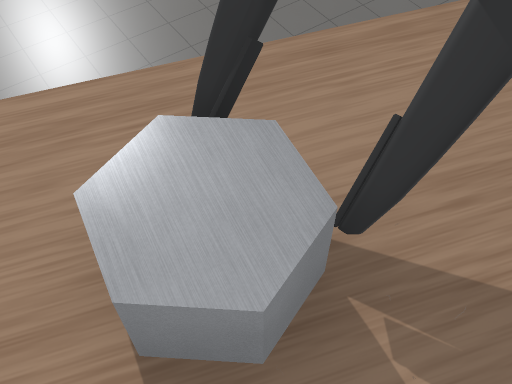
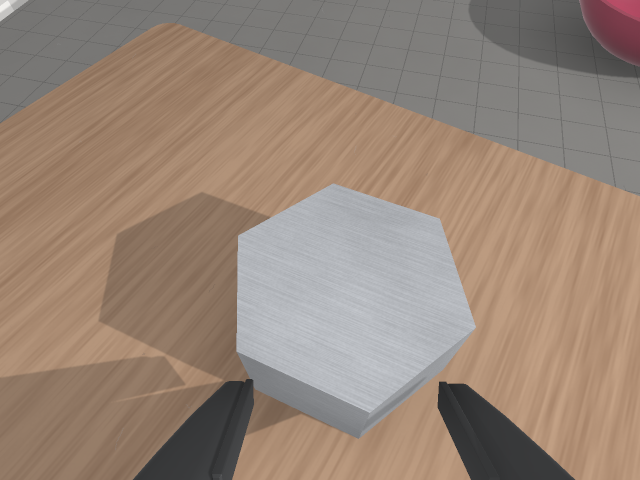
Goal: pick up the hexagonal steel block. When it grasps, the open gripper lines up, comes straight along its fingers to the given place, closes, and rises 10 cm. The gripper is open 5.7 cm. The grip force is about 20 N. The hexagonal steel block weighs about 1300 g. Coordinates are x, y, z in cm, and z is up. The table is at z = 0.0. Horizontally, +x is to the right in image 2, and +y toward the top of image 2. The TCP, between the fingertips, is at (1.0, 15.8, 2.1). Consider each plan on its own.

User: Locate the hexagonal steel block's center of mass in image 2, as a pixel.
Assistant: (345, 305)

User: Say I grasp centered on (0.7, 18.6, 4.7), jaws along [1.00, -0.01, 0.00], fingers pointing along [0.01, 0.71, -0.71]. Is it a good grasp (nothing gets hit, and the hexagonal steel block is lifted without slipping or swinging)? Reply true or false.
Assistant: false

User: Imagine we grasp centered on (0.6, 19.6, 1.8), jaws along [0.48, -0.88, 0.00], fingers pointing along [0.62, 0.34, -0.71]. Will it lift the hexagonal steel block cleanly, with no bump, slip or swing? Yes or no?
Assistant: No
